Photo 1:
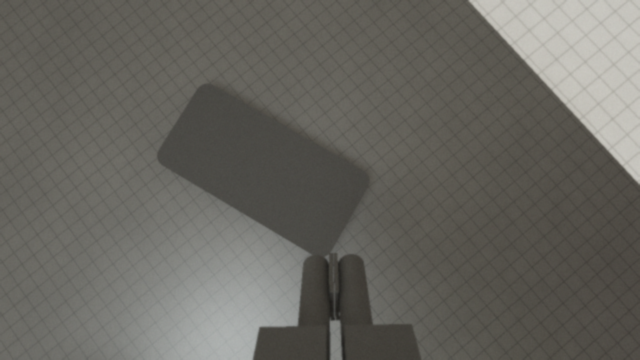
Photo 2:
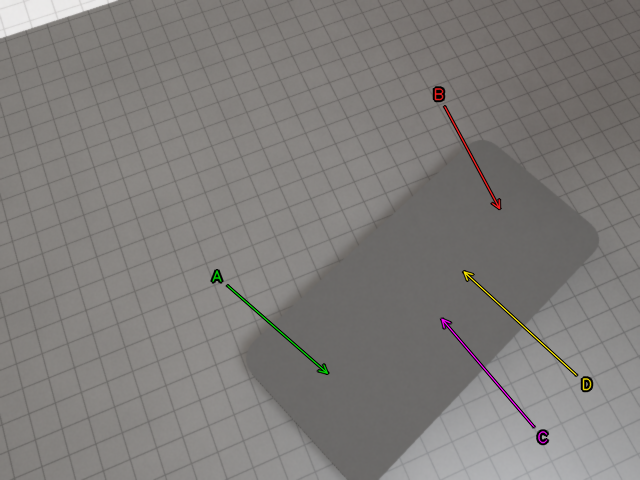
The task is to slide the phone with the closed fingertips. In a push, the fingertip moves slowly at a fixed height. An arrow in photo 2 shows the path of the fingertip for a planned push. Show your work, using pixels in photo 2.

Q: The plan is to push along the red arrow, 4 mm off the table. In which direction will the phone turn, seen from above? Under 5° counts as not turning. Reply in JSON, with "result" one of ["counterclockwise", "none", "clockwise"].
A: Center of mass: (427, 298)
Path: (444, 106) to (499, 208)
Looking along the push, its line passes 44 mm left of the center of mass.
Pushing on the left turns it clockwise.
Answer: {"result": "clockwise"}
